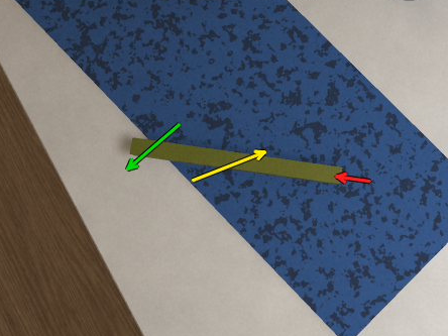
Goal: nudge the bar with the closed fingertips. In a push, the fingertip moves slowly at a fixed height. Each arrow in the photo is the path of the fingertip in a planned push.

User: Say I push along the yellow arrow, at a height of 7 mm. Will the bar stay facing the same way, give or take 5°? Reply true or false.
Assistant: true
